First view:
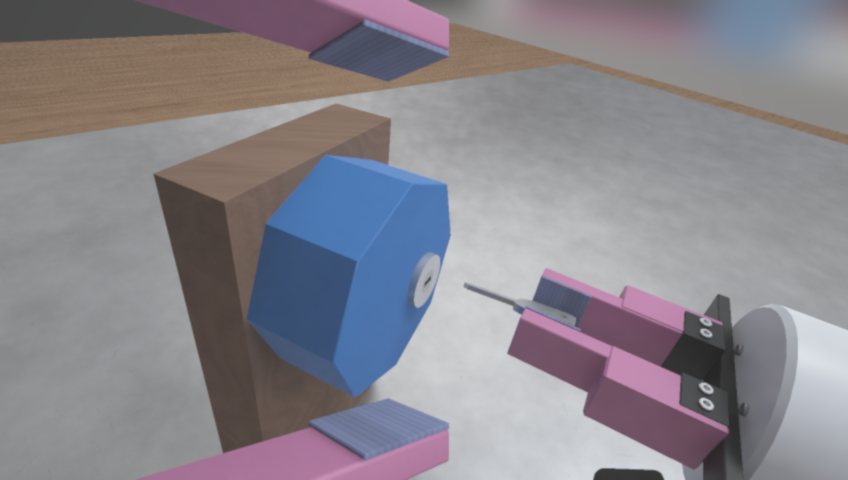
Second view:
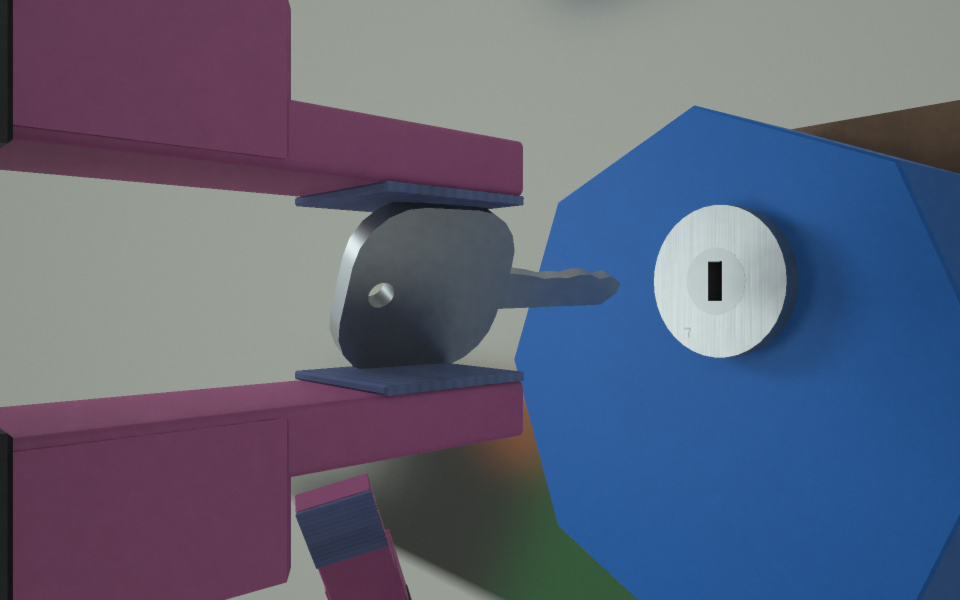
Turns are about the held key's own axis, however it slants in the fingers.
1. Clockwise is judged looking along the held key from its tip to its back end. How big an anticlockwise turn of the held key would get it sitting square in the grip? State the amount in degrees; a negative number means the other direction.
-28.9
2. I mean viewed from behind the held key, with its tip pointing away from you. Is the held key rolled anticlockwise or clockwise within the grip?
clockwise
